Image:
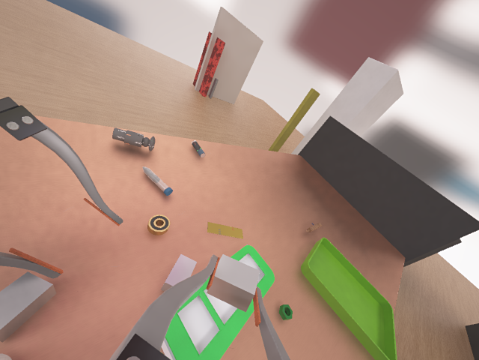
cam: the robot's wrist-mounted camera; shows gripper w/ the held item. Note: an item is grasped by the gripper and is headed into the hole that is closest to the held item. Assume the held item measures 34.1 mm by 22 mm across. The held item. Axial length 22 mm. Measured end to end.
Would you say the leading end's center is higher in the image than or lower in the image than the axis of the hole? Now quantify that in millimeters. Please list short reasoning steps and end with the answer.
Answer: Leading end at (230, 290), hole at (199, 321)
Gap along the axis ≈ 65.8 mm
Pushed straight in, it lands at (199, 315)
Its miss has a component of 5.6 px toward the top of the picture
Scale that way ≈ 1.21 px/mm
Offset = 5.6 / 1.21 = 4.6 mm
Answer: Higher, 4.6 mm
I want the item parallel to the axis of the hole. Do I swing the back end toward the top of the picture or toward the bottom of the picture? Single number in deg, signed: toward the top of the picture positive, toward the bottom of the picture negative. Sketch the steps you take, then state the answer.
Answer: Leading end at (230, 290)
20 mm back along its center line: (236, 274)
If it were straight, that would be at (242, 279)
The difference has a component of 4.0 px toward the top of the picture
At about 1.28 px/mm, that's 4.0 / 1.28 = 3.1 mm
Its back end leans asin(3.1 / 20) = 9° that way, so its leading end points toward the bottom of the picture
Answer: -9
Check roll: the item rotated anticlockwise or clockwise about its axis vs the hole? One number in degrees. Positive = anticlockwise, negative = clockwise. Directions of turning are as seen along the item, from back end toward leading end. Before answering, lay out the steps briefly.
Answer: Across its leading end, its midline runs from (212, 281) to (249, 299)
Matched to the hole, that would run from (216, 275) to (245, 306)
So it's rolled about 22° anticlockwise
Answer: 22
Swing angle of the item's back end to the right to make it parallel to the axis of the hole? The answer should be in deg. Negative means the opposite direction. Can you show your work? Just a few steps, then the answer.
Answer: Leading end at (230, 290)
20 mm back along its center line: (236, 274)
If it were straight, that would be at (242, 279)
The difference has a component of 6.1 px to the left
At about 1.13 px/mm, that's 6.1 / 1.13 = 5.4 mm
Its back end leans asin(5.4 / 20) = 16° that way, so its leading end points to the right
Answer: 16
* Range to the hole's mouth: 22.5 cm
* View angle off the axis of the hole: 26°
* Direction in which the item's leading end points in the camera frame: [-0.27, 0.87, 0.41]
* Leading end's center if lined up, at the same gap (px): (231, 296)
